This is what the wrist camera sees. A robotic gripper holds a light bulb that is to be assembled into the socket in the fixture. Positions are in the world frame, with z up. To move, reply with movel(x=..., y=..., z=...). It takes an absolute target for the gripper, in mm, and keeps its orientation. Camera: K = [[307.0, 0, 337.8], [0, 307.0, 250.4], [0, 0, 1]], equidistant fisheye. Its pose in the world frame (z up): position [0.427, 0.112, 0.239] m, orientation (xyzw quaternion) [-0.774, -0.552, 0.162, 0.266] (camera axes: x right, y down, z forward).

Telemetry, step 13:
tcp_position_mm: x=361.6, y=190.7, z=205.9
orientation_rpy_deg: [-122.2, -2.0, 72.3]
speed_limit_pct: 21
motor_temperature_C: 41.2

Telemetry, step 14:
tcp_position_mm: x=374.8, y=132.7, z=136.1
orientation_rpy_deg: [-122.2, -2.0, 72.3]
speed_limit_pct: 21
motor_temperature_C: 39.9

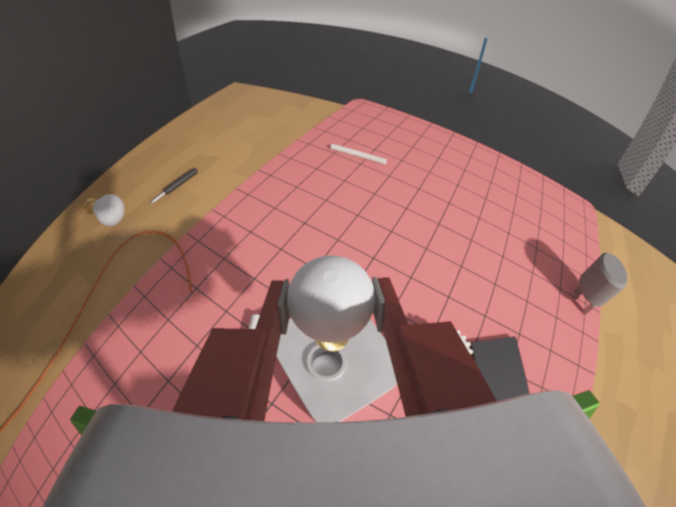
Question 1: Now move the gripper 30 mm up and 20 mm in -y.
movel(x=374.8, y=112.7, z=166.1)
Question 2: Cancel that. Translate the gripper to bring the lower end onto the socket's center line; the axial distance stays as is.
movel(x=376.0, y=129.9, z=136.1)
